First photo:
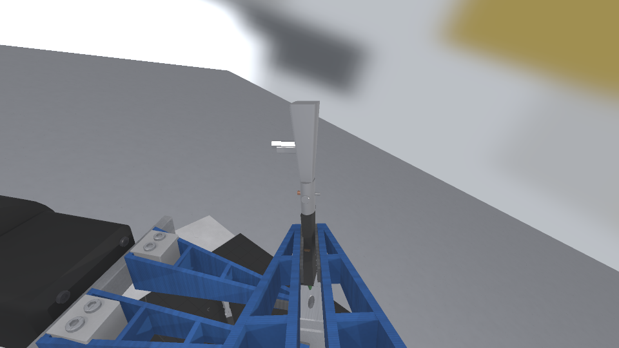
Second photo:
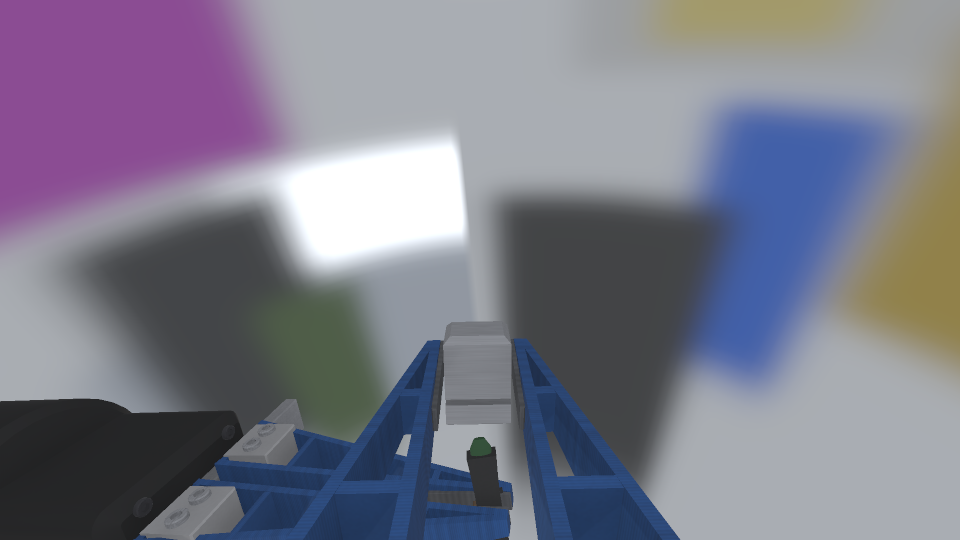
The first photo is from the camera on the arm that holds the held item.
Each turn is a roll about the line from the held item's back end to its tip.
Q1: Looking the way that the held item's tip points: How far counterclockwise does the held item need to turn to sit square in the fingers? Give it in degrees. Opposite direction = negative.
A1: +12

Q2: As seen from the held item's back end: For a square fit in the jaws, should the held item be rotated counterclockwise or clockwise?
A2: Counterclockwise

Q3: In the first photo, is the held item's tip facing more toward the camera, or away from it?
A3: Away
